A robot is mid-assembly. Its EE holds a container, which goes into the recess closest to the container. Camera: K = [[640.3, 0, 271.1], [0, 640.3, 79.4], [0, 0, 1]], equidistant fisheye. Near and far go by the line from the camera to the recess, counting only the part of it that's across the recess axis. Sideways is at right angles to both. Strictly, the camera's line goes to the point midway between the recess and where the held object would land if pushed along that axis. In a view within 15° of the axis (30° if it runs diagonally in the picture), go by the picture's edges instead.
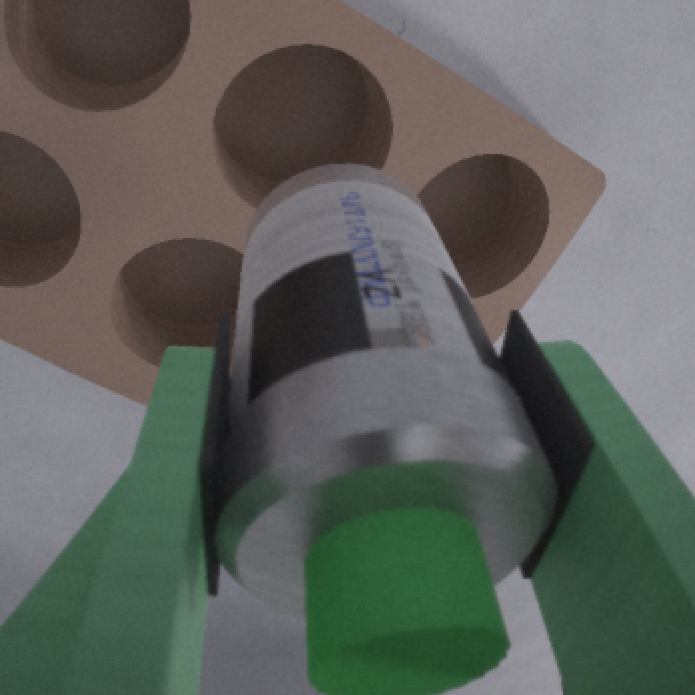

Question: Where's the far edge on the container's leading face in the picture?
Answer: (365, 307)

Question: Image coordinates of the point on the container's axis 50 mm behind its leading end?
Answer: (377, 466)

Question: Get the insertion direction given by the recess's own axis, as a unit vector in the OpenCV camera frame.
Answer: [-0.09, -0.22, 0.97]

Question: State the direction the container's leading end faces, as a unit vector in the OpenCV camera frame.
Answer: [0.01, -0.23, 0.97]

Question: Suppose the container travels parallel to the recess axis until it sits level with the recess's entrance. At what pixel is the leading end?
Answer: (311, 179)

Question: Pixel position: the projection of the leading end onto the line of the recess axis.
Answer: (330, 192)

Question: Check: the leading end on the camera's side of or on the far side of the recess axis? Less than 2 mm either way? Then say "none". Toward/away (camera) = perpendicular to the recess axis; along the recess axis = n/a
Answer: far side

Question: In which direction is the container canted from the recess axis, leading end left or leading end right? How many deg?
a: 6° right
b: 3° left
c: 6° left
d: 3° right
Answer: a

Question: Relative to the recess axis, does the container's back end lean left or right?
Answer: left
